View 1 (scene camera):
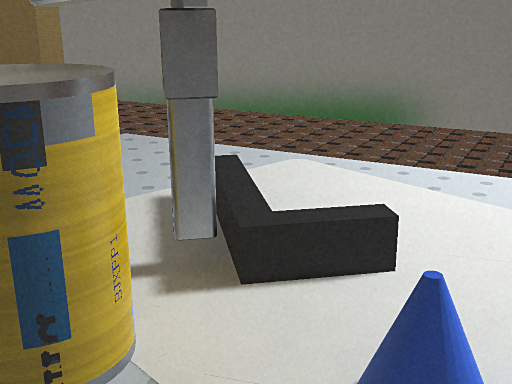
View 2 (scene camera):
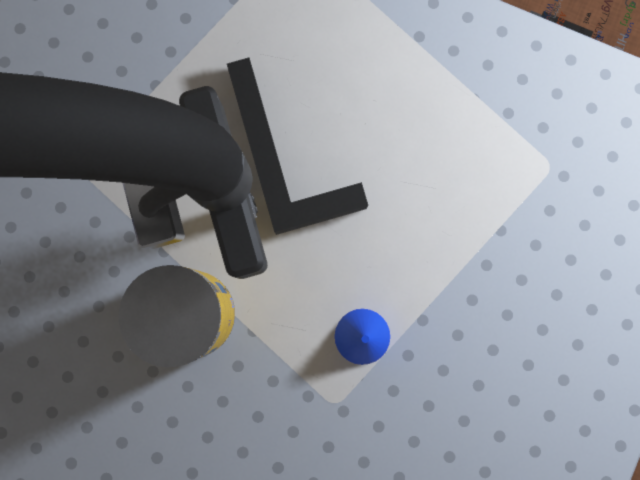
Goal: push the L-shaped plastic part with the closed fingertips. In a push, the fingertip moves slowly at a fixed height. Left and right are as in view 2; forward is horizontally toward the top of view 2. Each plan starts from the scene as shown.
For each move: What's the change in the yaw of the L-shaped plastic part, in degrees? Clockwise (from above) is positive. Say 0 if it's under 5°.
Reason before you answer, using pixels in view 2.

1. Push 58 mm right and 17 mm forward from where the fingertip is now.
Center of mass: [282, 164]
Path: [243, 208] to [312, 188]
Looking along the push, its line passes 27 mm right of the center of mass.
Pushing on the right turns it counterclockwise.
Answer: -31

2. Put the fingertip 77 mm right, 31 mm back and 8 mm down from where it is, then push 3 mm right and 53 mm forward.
Center of mass: [282, 164]
Path: [334, 246] to [337, 183]
Looking along the push, its line passes 48 mm right of the center of mass.
Pushing on the right turns it counterclockwise.
Answer: -17

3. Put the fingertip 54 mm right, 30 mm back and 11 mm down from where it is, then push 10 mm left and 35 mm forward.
Center of mass: [282, 164]
Path: [307, 245] to [295, 203]
Looking along the push, its line passes 2 mm right of the center of mass.
That leaves almost no lever to turn it.
Answer: 0

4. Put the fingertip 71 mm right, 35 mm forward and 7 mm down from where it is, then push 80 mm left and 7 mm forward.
Center of mass: [282, 164]
Path: [328, 168] to [234, 160]
The line of the push goes through the center of mass.
That leaves almost no lever to turn it.
Answer: 0

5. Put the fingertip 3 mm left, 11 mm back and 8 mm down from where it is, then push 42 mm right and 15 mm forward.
Center of mass: [282, 164]
Path: [240, 222] to [290, 204]
Looking along the push, its line passes 34 mm right of the center of mass.
Pushing on the right turns it counterclockwise.
Answer: -18
